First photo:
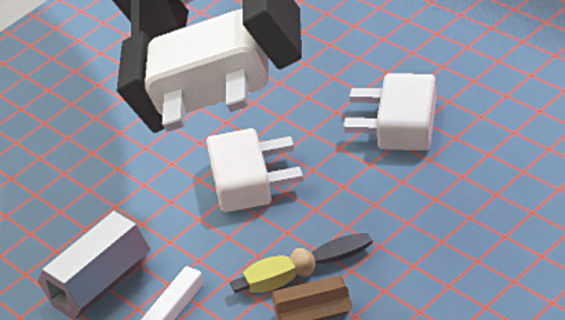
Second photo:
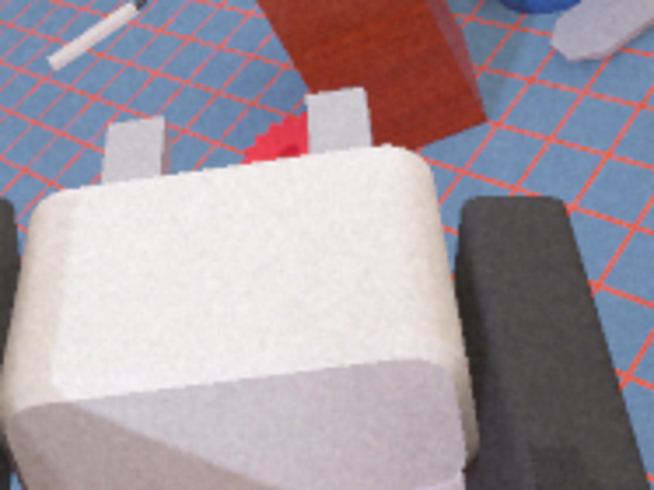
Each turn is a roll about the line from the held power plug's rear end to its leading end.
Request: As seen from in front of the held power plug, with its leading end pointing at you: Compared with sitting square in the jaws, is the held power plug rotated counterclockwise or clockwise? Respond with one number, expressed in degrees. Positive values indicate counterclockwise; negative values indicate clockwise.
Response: -11
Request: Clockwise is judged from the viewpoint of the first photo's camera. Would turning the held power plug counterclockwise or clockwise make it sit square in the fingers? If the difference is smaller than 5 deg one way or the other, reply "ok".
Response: Counterclockwise
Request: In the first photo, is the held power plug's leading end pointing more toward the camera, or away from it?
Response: Toward
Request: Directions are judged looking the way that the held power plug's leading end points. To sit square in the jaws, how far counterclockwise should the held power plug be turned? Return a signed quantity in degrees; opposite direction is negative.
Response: -11
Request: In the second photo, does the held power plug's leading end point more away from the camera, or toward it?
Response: Away
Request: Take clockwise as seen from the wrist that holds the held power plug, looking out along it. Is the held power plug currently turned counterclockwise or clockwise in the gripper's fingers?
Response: Counterclockwise
